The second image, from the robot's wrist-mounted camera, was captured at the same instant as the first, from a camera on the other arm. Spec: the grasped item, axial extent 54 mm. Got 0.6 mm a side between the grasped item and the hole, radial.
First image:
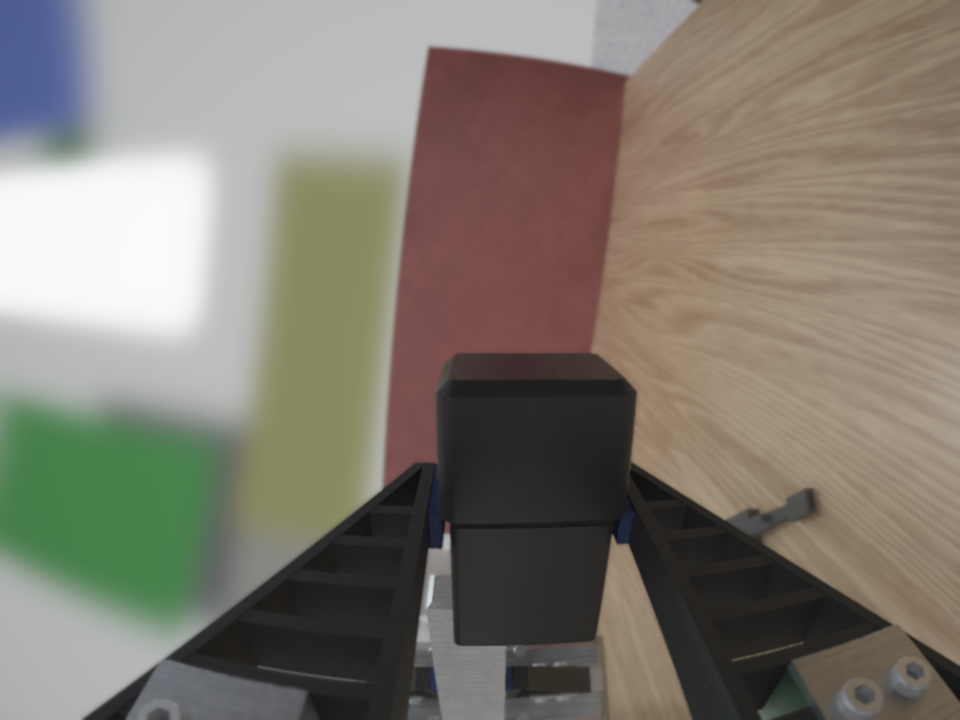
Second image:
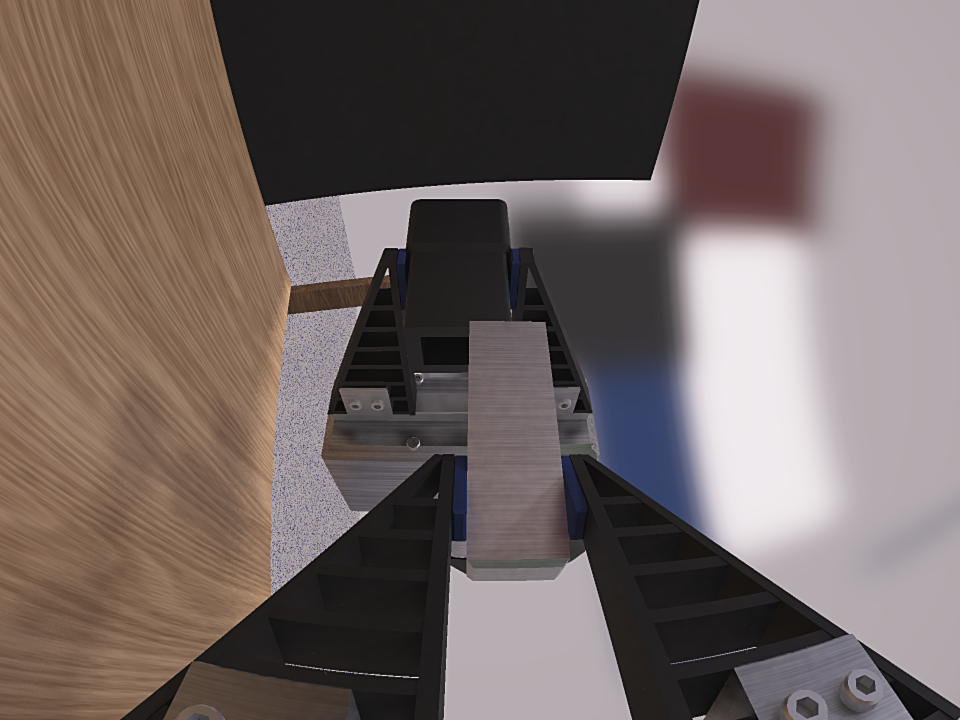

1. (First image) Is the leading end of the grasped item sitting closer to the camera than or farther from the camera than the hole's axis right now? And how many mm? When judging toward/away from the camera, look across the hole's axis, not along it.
Farther, 10.5 mm

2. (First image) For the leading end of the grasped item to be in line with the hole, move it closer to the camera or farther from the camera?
Closer

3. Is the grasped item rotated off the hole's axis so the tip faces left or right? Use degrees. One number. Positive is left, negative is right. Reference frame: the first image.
1

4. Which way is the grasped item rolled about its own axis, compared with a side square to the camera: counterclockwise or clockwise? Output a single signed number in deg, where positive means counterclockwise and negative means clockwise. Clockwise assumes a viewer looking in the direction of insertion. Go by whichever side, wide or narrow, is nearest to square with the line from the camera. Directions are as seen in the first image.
3

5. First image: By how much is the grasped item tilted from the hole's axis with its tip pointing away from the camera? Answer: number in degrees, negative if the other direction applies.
-6
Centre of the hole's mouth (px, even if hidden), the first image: (522, 610)
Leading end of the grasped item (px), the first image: (466, 588)
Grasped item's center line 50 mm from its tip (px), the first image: (473, 707)
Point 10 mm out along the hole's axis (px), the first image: (520, 645)
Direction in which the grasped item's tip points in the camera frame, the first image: [-0.02, -0.95, -0.31]
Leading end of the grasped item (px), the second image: (505, 334)
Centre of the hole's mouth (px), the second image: (457, 351)
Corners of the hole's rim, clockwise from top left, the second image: (420, 337), (495, 336), (492, 364), (423, 364)
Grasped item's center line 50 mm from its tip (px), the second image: (515, 552)
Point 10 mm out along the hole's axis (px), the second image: (457, 386)
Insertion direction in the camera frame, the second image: [-0.02, -0.83, 0.55]
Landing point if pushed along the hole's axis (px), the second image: (505, 324)
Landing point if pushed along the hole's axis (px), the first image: (466, 577)

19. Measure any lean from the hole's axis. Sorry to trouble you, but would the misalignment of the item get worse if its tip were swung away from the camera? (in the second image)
Yes

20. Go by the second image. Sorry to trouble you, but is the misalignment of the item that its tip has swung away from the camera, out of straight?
Yes
